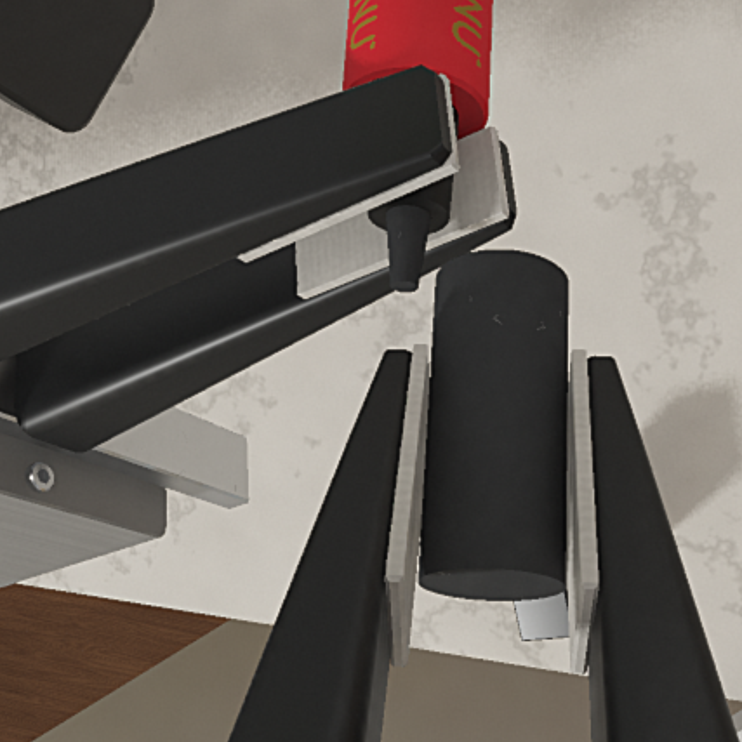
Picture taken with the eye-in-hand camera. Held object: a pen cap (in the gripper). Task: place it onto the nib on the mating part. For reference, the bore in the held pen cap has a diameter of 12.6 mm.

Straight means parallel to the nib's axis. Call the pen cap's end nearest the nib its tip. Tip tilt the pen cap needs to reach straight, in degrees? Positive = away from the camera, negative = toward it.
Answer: -3°
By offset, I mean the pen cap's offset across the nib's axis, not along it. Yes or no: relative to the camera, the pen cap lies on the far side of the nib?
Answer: No
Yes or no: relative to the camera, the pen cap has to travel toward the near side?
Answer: No
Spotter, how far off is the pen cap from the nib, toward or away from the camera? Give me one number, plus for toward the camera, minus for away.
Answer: +7.7 mm
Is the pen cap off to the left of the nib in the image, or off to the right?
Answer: It's off to the right.
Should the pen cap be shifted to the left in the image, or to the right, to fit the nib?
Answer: It should be shifted to the left.
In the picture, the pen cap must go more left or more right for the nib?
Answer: More left
